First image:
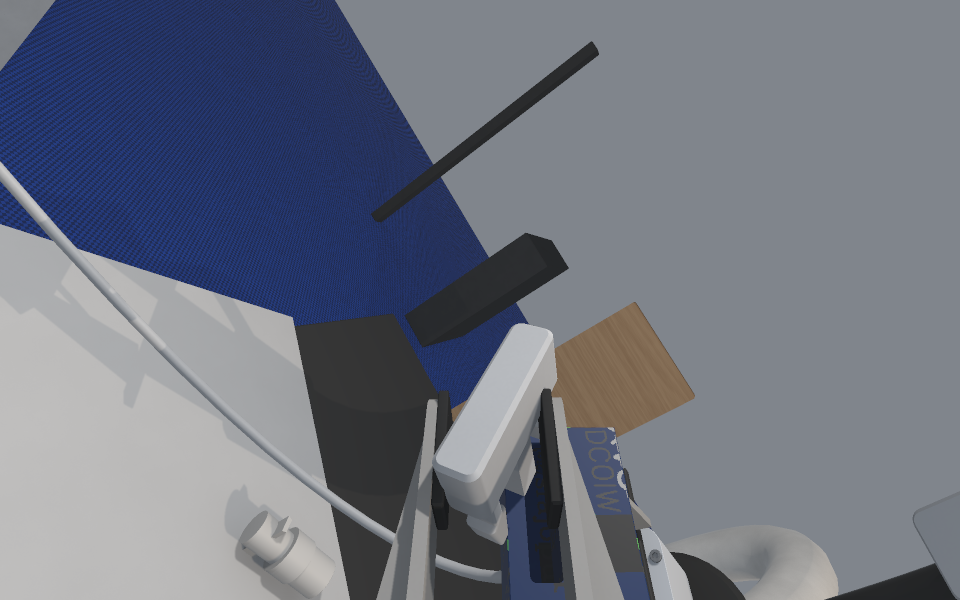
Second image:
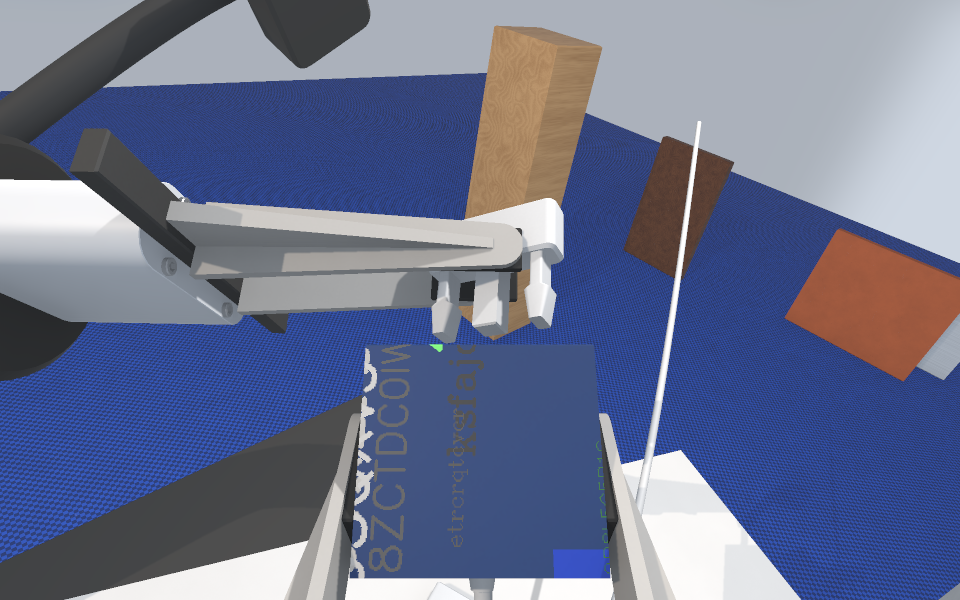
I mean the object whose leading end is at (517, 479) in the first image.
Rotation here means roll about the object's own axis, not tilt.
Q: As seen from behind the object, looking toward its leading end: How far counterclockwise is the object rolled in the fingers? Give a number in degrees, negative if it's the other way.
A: -27
